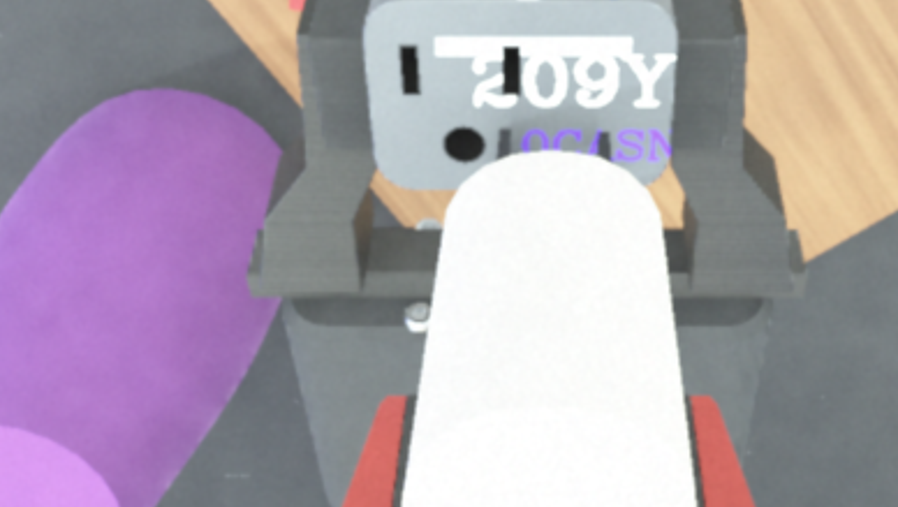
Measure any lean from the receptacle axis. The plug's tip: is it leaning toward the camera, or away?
away

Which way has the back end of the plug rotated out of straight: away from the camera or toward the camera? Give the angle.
Toward the camera, 3°

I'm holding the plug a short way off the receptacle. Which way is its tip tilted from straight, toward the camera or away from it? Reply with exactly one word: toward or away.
away

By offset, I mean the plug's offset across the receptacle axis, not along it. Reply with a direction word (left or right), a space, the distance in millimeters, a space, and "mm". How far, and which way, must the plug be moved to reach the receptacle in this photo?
left 12.2 mm

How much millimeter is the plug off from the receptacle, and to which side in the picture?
12.2 mm to the right

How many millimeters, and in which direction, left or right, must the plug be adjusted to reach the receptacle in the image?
12.2 mm, left

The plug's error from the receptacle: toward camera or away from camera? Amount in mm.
Away from camera, 10.8 mm.

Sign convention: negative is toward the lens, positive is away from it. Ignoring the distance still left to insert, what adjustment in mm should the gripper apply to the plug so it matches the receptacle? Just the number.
-10.8
